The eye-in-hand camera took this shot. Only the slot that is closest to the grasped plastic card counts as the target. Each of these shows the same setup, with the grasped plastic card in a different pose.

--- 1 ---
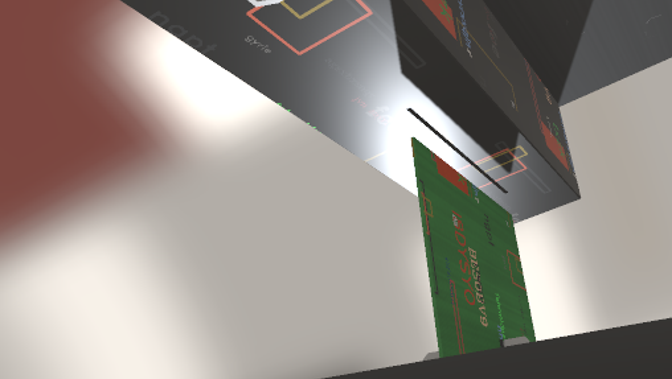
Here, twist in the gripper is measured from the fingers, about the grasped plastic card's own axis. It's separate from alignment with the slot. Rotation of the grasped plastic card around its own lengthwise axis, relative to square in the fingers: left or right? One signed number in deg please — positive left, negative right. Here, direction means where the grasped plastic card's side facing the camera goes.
24
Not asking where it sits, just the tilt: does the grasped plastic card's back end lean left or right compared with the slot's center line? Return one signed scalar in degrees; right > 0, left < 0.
0
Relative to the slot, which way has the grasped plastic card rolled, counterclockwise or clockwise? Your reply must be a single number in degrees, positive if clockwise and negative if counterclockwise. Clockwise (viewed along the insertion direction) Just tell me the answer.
0
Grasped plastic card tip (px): x=468, y=181
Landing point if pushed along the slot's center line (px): x=464, y=156

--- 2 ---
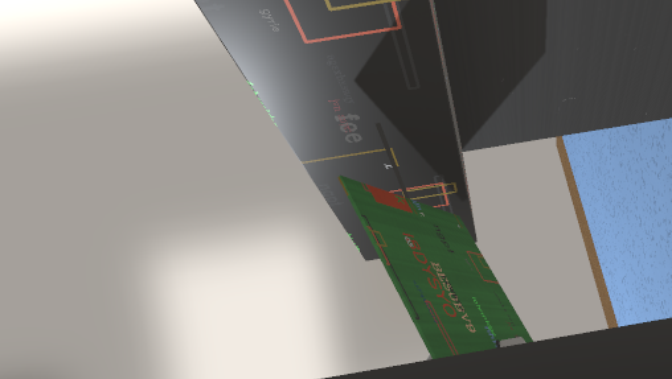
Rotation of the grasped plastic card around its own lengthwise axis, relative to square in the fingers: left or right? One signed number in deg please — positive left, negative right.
28
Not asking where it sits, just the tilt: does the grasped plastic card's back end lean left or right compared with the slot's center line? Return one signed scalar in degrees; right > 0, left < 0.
19
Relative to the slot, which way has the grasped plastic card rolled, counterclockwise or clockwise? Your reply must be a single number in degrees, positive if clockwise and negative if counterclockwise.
-28
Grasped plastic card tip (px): x=407, y=199
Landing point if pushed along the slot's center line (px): x=404, y=175

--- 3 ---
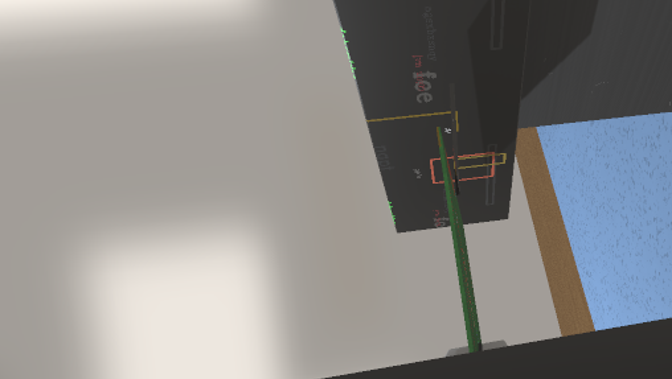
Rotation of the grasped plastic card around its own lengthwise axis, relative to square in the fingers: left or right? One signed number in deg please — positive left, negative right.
0
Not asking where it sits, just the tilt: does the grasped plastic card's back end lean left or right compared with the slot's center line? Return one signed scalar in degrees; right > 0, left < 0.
0
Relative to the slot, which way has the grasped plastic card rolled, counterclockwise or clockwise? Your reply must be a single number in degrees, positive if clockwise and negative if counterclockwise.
-5
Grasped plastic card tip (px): x=451, y=184
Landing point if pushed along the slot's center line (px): x=446, y=147
